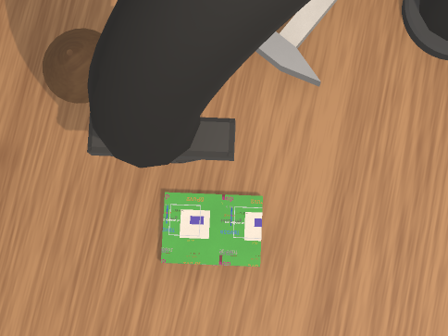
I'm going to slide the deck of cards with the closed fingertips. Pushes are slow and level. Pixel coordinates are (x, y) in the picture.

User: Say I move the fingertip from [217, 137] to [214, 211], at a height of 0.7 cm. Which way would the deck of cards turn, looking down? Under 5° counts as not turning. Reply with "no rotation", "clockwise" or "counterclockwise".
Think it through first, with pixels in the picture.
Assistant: In the picture, it goes mostly down.
The center of mass is at [212, 229].
The push's line passes through the center of mass.
Pushing down, through the center of mass, slides it with almost no turn.
Answer: no rotation
